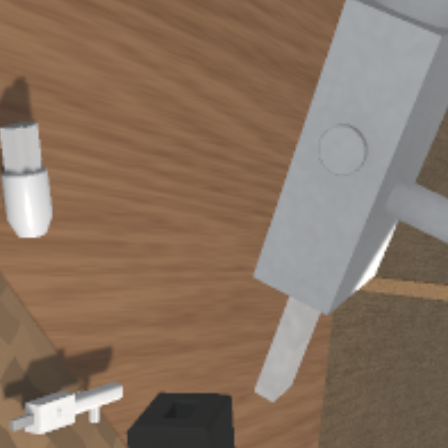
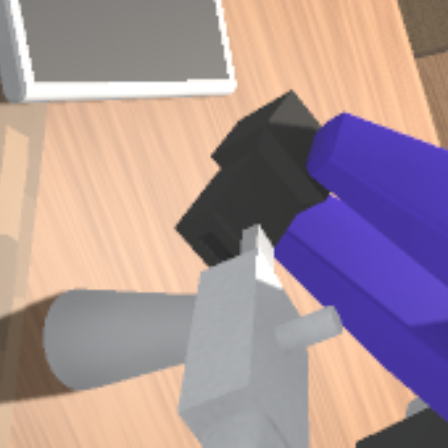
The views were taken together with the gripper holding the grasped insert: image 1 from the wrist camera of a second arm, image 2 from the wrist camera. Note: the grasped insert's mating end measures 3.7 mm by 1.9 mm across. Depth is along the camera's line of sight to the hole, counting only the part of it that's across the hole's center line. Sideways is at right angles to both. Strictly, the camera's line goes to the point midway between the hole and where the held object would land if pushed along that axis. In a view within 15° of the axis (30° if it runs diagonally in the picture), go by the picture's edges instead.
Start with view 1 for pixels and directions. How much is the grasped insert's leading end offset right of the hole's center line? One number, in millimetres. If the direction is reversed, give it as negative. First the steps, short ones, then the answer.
Leading end at (272, 389), hole at (180, 409)
Gap along the axis ≈ 2.1 mm
Pushed straight in, it lands at (273, 412)
Its miss has a component of 92.6 px right
Scale that way ≈ 11.72 px/mm
Offset = 92.6 / 11.72 = 7.9 mm
So: +7.9

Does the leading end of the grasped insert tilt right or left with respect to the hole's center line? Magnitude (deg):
Left, 20 degrees

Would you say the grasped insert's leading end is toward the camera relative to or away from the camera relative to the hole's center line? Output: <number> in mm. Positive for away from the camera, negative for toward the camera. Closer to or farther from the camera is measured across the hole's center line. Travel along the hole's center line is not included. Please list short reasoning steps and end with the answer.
View 1: leading end at (272, 389), hole at (180, 409)
View 2: leading end at (258, 239), hole at (216, 248)
Let g be the gap along the axis, d the offset away from view 1's camera, and s the offset to the right in view 1
s ≈ 7.9 mm
In view 1 it looks 1.0 mm out along the axis: 0.94 g + 0.35 d - 0.02 s = 1.0
In view 2 it looks 3.1 mm across the axis (right is positive): -1.0 d + 0.1 s = 3.1
Solving: g = 2.1 mm, d = -2.3 mm
So: -2.3

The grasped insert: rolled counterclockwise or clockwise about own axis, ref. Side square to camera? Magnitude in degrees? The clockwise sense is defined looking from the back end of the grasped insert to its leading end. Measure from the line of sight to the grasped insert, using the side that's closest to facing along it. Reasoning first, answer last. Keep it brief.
Across its leading end, its midline runs from (262, 383) to (282, 394)
Square to the camera, that would run from (262, 385) to (283, 393)
So it's rolled about 14° clockwise
So: Clockwise, 14 degrees

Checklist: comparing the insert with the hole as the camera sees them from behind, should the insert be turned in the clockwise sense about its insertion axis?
No

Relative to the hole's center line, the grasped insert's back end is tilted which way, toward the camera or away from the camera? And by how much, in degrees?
Toward, 14 degrees
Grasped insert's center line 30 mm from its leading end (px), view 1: (410, 33)
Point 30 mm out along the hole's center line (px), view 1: (151, 42)
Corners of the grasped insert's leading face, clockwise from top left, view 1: (253, 392), (272, 375), (291, 386), (273, 403)
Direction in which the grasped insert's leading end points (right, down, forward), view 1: [-0.29, 0.81, 0.51]
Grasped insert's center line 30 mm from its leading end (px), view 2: (245, 431)
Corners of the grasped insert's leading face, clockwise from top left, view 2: (242, 229), (258, 223), (274, 249), (258, 255)
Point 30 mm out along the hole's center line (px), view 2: (75, 443)
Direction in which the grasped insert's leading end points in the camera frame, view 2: [0.00, -0.55, 0.83]
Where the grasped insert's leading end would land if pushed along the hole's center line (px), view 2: (266, 227)

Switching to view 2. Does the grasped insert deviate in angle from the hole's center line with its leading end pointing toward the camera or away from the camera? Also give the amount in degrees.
Away, 19 degrees

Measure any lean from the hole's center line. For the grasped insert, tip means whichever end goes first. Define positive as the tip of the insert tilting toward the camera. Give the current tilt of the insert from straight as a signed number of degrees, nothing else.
-19

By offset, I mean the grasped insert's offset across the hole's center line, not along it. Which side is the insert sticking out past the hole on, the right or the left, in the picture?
right

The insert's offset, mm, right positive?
3.2 mm

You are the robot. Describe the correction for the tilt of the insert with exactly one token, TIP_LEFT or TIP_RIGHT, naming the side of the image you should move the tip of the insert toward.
TIP_RIGHT

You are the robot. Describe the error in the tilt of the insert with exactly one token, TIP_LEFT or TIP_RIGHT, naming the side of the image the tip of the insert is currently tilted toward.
TIP_LEFT
